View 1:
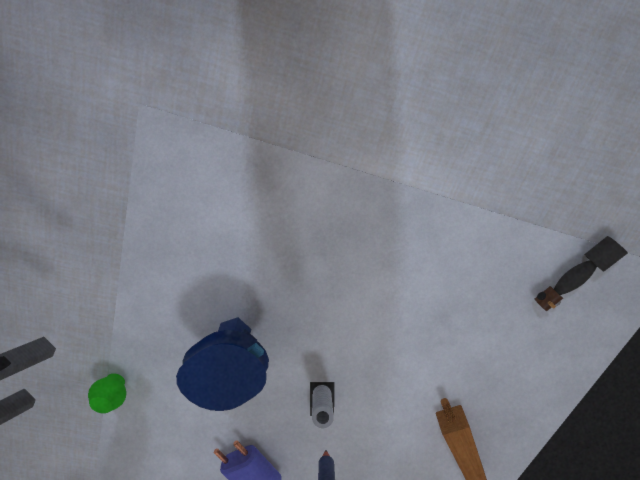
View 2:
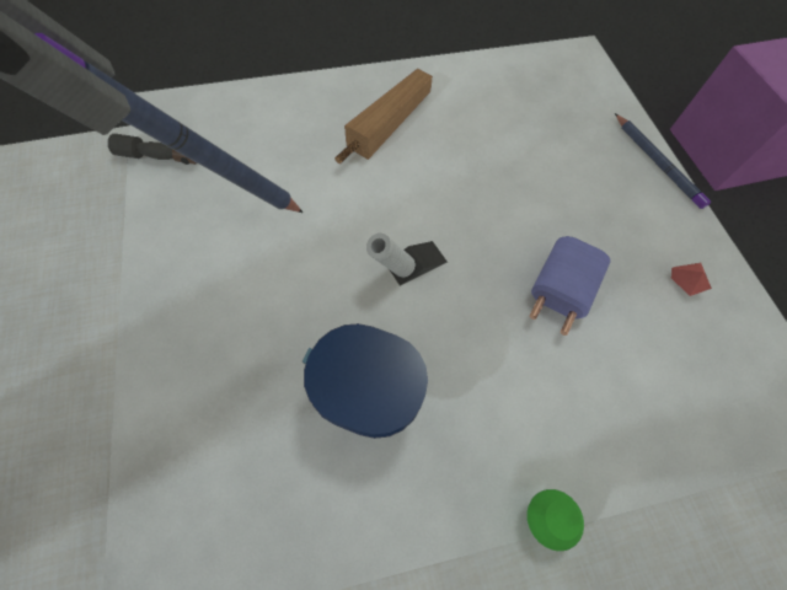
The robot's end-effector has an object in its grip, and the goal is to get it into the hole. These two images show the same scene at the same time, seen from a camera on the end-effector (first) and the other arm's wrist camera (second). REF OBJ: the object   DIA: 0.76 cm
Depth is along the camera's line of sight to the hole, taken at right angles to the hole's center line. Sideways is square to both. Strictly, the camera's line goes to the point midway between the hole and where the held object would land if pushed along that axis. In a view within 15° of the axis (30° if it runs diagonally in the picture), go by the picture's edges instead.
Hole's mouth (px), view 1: [322, 417]
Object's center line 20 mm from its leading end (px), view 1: [326, 470]
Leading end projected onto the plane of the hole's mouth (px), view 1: [324, 403]
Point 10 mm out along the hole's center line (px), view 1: [323, 424]
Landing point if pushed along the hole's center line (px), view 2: [364, 254]
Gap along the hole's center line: 61 mm

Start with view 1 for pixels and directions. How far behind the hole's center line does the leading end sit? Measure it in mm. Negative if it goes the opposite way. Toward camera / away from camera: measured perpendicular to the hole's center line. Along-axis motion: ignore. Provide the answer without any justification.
-9

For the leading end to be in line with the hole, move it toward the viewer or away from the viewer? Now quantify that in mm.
Away, 9 mm
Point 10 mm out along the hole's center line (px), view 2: [370, 239]
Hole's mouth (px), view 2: [378, 245]
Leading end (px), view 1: [325, 450]
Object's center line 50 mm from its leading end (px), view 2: [208, 155]
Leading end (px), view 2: [302, 212]

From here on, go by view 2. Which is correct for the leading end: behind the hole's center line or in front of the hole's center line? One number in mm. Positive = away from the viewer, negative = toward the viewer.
4

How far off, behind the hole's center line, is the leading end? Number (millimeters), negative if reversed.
4
